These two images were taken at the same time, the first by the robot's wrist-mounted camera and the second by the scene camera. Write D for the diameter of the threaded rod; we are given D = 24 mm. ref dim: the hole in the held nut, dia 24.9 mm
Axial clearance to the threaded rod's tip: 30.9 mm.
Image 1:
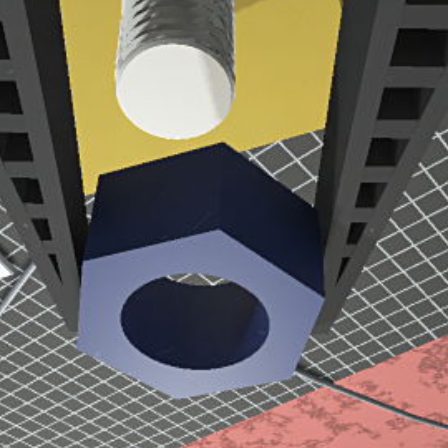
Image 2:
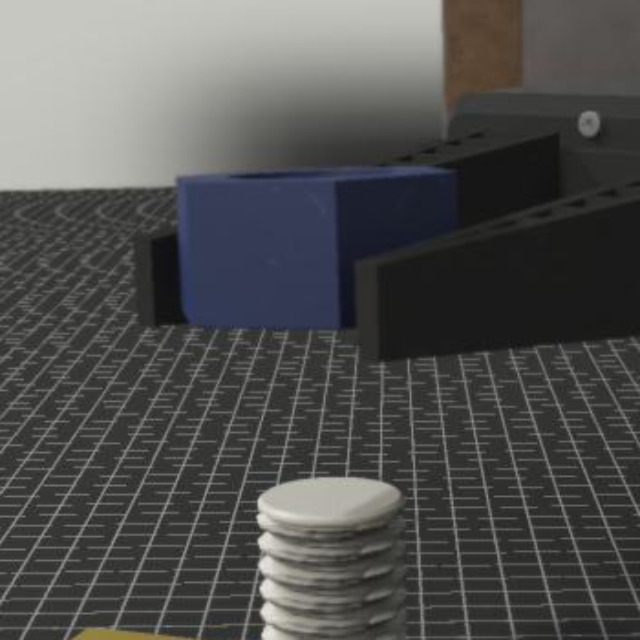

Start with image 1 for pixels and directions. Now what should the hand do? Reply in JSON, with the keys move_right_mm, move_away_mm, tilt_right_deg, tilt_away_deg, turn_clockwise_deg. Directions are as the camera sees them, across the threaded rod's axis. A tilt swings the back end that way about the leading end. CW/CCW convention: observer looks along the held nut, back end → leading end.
{"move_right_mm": -5.4, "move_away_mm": -7.5, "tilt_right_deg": 3, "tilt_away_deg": 2, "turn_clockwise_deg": 0}
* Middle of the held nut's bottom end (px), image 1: [201, 238]
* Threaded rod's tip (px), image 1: [175, 94]
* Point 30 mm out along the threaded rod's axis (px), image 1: [171, 204]
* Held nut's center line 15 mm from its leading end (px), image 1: [196, 300]
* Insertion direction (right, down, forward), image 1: [-0.01, -0.83, 0.56]
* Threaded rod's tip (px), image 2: [330, 495]
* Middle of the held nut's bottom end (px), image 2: [316, 312]
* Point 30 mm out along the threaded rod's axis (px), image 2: [325, 307]
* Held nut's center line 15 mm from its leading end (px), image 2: [312, 211]
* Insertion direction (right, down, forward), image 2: [0.03, 0.98, 0.22]
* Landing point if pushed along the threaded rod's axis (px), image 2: [322, 512]
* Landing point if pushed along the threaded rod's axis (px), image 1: [201, 126]
